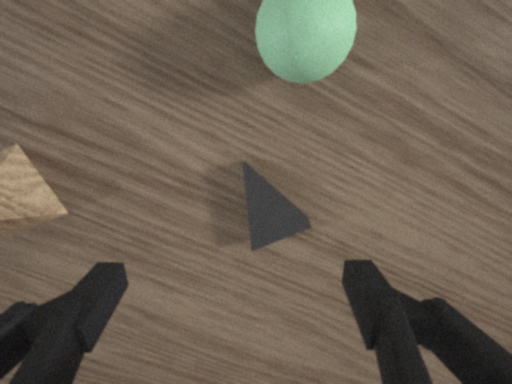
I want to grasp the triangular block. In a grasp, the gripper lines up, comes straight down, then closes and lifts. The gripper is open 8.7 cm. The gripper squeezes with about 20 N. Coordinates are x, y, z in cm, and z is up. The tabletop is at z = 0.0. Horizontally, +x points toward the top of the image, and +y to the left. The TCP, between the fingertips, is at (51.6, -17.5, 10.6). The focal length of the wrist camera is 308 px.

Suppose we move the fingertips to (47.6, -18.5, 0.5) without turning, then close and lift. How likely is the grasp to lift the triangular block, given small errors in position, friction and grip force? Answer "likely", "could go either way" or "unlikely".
could go either way
